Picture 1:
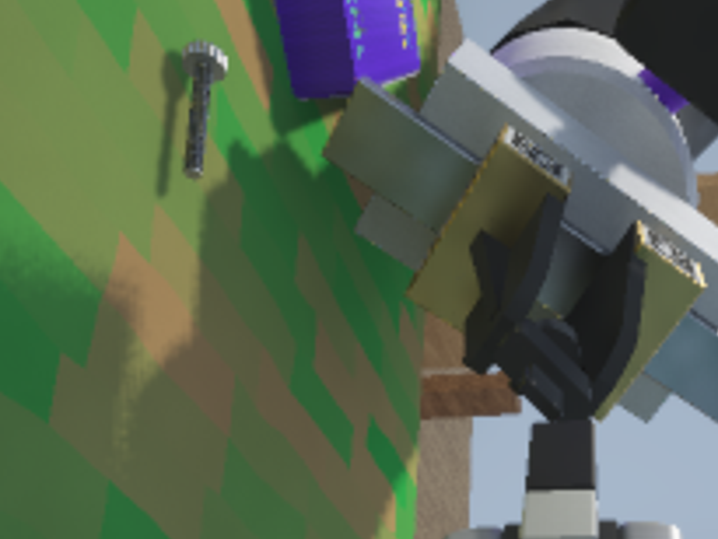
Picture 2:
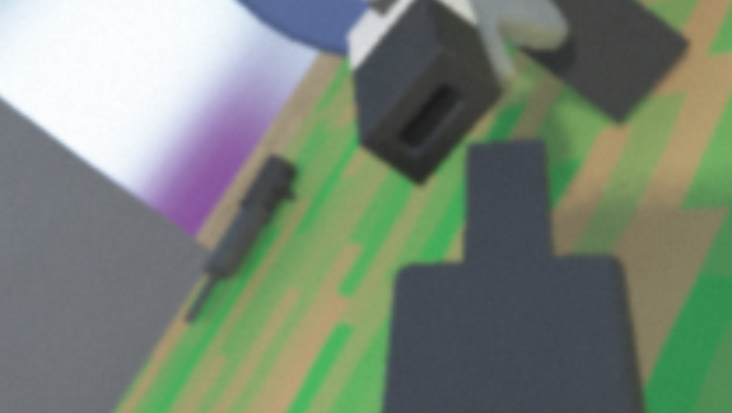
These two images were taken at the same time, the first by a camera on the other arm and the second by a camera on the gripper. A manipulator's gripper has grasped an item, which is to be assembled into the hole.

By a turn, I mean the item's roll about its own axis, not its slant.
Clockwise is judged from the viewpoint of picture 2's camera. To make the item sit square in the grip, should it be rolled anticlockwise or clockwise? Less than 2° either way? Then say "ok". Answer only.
clockwise
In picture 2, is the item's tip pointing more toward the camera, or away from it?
away
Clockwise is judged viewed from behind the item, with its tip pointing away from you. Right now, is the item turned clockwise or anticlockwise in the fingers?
anticlockwise
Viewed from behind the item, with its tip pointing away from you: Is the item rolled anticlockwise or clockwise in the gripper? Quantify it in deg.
11° anticlockwise
